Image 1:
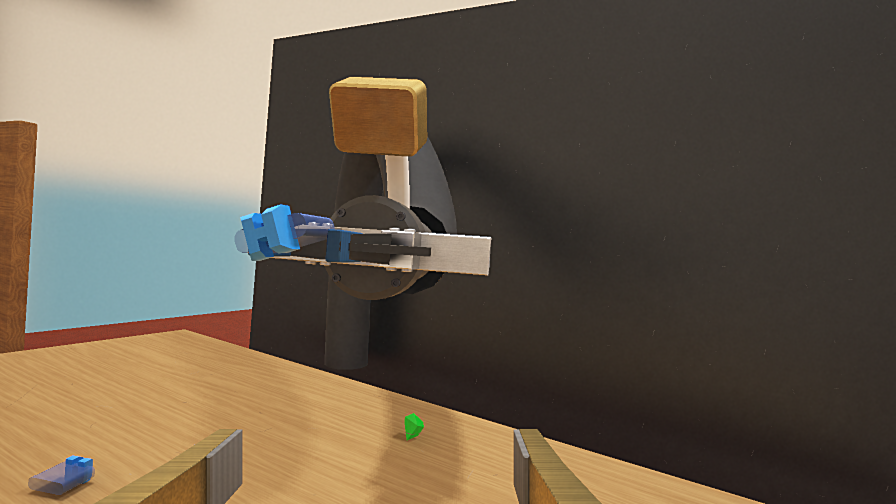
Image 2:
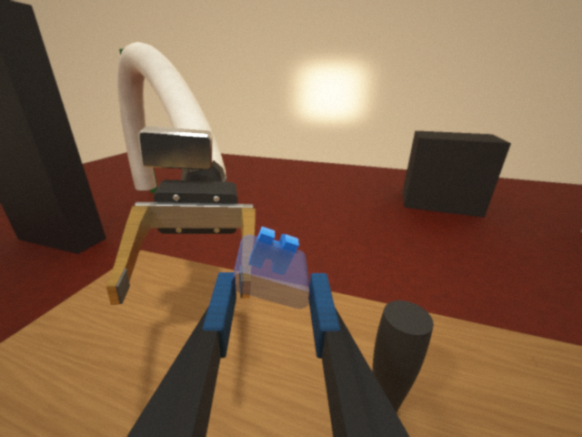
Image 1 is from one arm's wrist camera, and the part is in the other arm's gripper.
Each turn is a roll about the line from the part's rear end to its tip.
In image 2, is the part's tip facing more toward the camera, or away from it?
Away
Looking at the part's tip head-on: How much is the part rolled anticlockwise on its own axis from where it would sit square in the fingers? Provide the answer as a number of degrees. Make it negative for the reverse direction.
19.5
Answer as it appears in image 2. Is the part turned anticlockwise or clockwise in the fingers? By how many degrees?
Clockwise, 19.5°
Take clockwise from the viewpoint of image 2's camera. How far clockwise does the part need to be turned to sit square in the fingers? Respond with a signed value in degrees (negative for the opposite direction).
-19.5
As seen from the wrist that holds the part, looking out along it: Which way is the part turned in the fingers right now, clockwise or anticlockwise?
Clockwise
